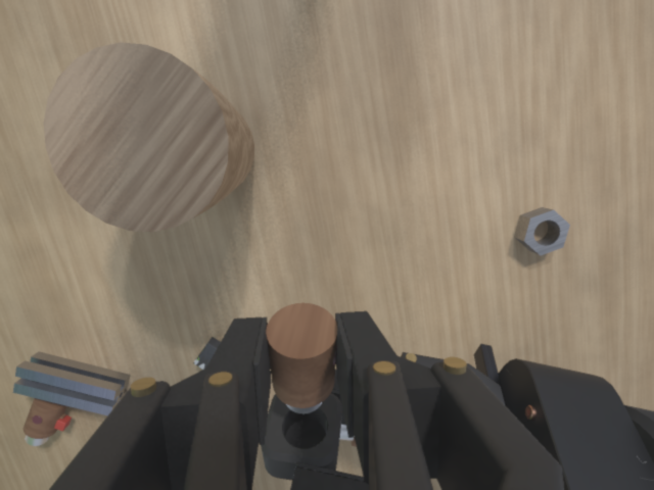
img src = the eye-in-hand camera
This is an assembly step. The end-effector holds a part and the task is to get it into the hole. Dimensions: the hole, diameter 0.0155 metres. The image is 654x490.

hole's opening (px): [305, 425]
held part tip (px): [304, 395]
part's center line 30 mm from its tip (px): [302, 340]
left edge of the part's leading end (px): [285, 396]
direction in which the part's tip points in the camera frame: [-0.02, 0.79, 0.61]
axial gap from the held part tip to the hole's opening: 10 mm
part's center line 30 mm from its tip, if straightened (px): [301, 340]
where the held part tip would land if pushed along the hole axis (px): [304, 410]

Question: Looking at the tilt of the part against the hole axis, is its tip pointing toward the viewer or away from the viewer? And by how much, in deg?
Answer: 0°

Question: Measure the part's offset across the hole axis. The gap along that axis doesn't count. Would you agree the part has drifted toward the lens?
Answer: No

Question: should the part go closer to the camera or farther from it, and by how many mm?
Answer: closer to the camera, 6 mm

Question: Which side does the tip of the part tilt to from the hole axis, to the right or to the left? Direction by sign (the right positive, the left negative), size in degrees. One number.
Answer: -1
